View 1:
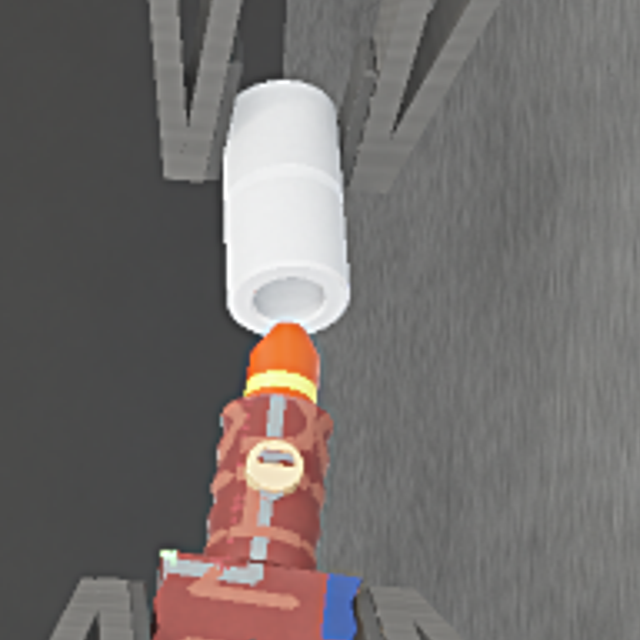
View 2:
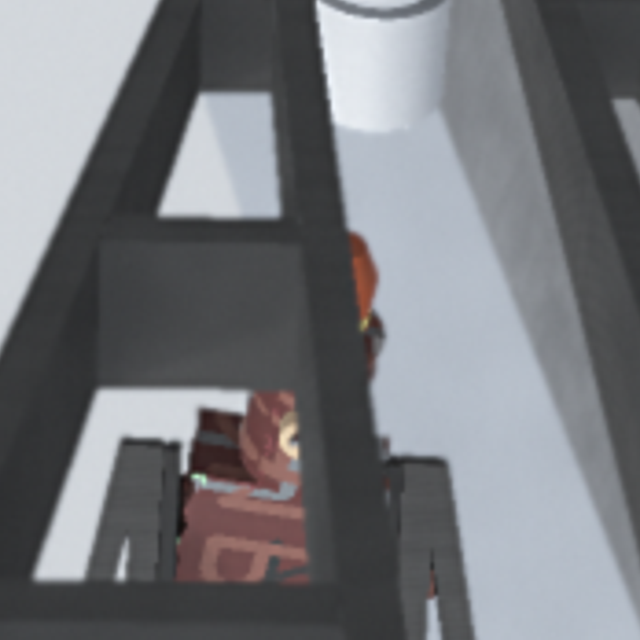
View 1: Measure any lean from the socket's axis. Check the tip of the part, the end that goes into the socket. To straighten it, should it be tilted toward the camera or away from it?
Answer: Away from it

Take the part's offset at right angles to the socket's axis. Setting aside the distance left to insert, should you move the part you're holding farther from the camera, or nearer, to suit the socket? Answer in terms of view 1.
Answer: Farther

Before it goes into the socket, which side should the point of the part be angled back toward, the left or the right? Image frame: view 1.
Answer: It should be angled back toward the left.

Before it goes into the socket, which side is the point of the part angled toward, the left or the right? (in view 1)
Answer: It's angled toward the right.
